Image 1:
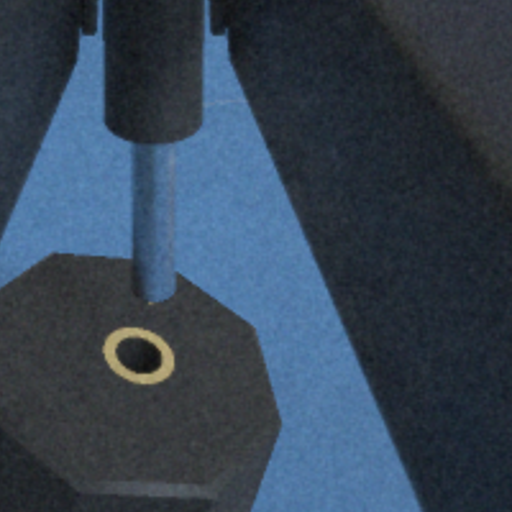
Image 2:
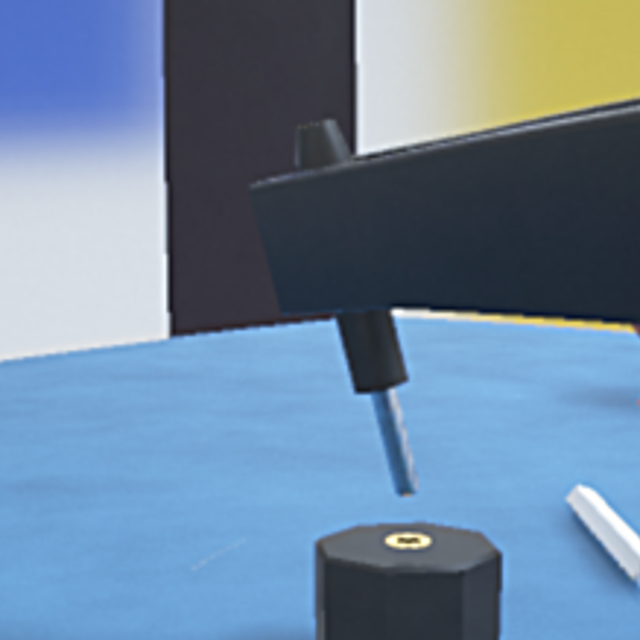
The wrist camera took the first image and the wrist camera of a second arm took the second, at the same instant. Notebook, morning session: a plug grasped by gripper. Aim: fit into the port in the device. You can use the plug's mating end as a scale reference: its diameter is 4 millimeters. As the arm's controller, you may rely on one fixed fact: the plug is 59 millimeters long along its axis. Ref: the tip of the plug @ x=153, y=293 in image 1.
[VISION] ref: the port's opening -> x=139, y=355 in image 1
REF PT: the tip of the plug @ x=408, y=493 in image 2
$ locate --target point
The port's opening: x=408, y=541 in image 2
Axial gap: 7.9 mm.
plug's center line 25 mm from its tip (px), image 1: x=153, y=46
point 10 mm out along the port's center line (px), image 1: x=164, y=273
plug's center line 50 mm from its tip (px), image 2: x=329, y=182
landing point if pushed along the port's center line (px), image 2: x=408, y=542
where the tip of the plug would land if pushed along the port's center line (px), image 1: x=133, y=357

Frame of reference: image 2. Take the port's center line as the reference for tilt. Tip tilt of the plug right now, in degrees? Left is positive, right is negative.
-13°

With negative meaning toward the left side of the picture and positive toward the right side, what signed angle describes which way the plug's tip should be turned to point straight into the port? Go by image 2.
-13°

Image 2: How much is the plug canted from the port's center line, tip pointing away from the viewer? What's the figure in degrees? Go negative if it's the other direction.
6

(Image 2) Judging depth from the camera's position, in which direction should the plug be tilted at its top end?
Away from the camera's position

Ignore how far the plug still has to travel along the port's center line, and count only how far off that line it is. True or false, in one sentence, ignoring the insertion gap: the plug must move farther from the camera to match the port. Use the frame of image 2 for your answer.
True, it must move farther from the camera.

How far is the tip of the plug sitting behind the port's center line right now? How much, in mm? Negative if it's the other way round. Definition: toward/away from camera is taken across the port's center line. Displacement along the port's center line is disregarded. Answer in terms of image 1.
-0.5
